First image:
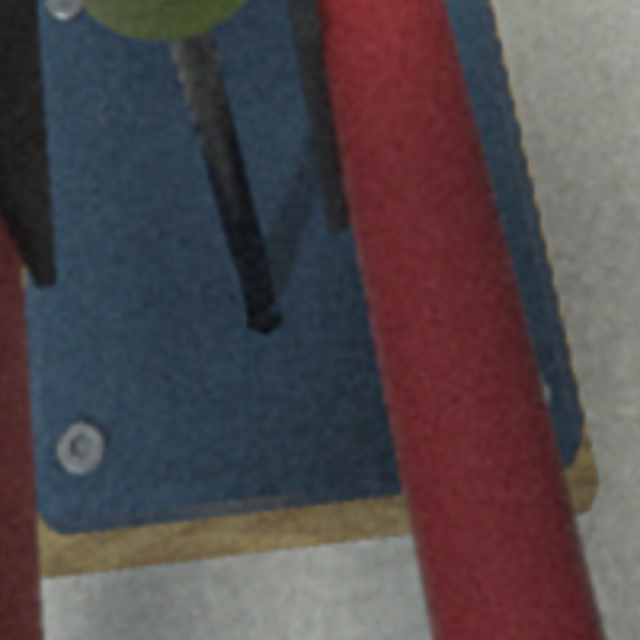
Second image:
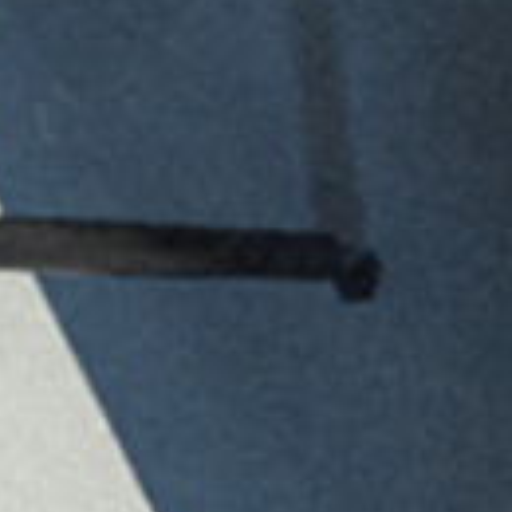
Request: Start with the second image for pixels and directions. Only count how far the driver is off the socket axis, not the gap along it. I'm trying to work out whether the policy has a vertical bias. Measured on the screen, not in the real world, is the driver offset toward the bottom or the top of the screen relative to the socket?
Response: Top
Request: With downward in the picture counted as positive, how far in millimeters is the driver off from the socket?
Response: -0.8 mm
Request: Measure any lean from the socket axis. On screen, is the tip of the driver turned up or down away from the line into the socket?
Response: up
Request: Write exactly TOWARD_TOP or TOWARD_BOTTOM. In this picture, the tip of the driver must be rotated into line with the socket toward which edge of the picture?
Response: TOWARD_BOTTOM
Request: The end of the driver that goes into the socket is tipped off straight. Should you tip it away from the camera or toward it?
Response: away
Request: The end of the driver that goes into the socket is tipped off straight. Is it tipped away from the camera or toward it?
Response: toward
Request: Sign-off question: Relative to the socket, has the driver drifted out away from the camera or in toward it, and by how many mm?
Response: Out away from the camera, 1.0 mm
